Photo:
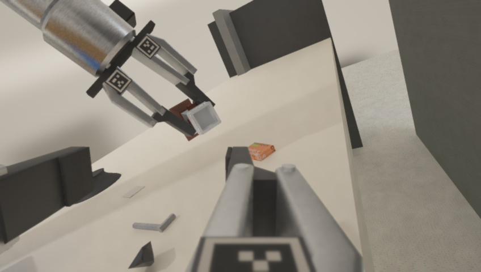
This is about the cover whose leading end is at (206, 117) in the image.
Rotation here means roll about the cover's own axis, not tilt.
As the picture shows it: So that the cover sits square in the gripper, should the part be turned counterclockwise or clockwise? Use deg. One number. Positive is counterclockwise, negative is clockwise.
+21.9
